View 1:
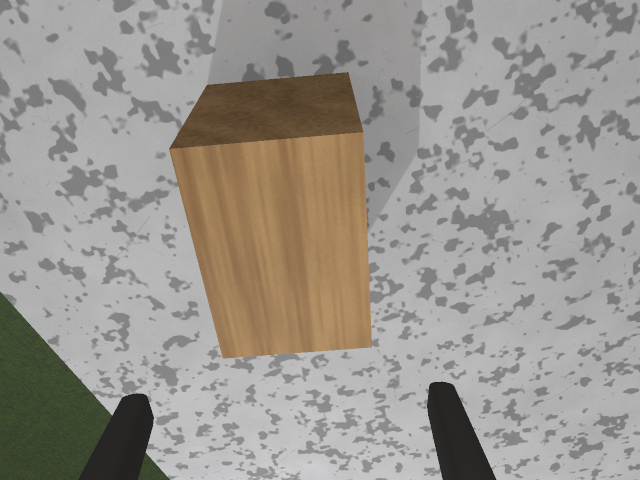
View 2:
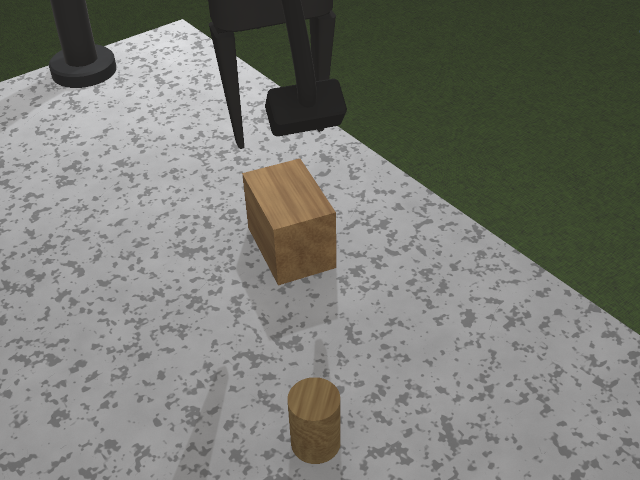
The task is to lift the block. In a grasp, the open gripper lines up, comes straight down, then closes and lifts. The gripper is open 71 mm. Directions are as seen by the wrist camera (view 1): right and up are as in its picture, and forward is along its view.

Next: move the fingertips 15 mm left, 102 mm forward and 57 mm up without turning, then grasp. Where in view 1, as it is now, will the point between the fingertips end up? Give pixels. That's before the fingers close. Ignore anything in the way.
(269, 205)

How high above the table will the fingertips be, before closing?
27 mm

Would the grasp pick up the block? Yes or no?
No
